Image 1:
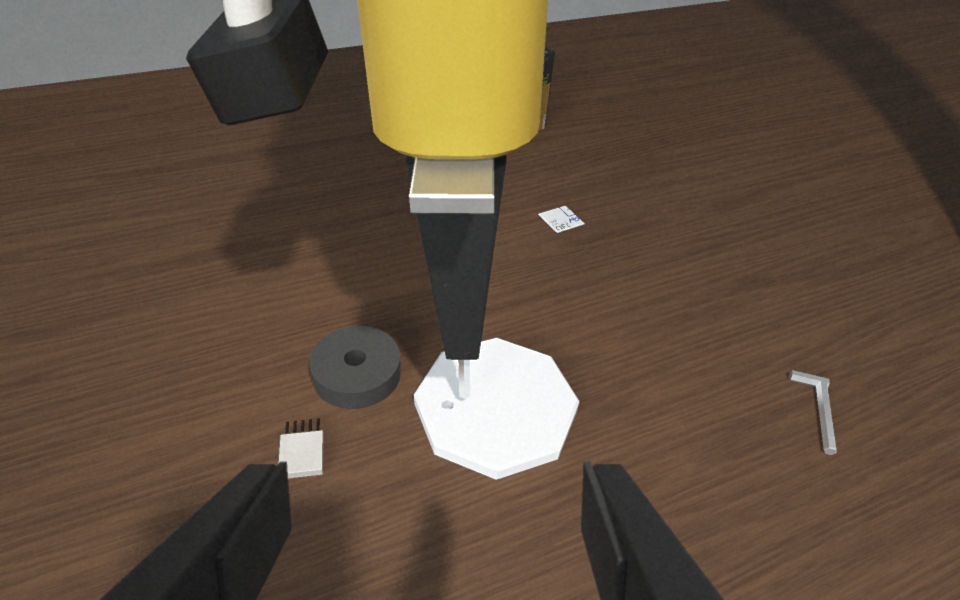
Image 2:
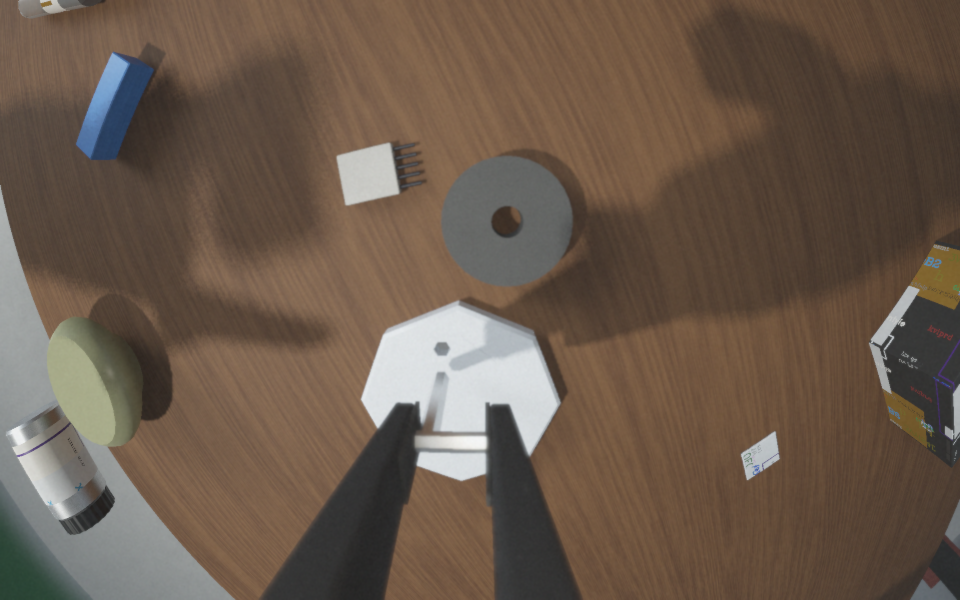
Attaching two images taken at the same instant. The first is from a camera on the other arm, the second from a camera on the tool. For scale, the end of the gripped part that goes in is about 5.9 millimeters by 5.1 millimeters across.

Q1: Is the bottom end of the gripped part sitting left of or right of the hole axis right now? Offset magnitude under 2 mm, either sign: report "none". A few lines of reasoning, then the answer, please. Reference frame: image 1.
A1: Tip at (465, 394), hole at (447, 404)
Gap along the axis ≈ 7.8 mm
Pushed straight in, it lands at (464, 404)
Its miss has a component of 16.7 px right
Scale that way ≈ 2.12 px/mm
Offset = 16.7 / 2.12 = 7.9 mm
Answer: right
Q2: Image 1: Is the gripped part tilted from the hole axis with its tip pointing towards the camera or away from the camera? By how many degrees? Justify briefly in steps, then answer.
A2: If it were straight, the gripped part would be seen about 38° from end-on
It's seen about 39° from end-on
Its back end leans 39 - 38 = 1° away from the camera, so its tip points towards the camera
Answer: 1 deg towards
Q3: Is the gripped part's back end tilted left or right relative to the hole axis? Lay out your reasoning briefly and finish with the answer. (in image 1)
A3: Tip at (465, 394)
20 mm back along its center line: (464, 365)
If it were straight, that would be at (466, 366)
The difference has a component of 2.2 px left
At about 2.26 px/mm, that's 2.2 / 2.26 = 1.0 mm
Its back end leans asin(1.0 / 20) = 3° that way, so its tip points right
Answer: left
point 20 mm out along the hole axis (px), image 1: (448, 377)
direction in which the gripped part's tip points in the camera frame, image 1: [0.00, 0.74, 0.68]
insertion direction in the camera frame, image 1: [-0.05, 0.72, 0.69]
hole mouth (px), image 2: (442, 349)
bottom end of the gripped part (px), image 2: (441, 377)
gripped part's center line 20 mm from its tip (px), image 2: (435, 402)
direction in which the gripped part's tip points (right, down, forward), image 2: [0.00, -0.21, 0.98]
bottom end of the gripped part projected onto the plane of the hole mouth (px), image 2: (443, 368)
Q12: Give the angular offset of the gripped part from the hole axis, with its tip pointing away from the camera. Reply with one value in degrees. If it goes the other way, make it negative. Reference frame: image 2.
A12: +3
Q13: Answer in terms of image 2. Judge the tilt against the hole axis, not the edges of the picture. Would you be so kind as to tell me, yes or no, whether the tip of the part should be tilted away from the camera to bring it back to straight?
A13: No
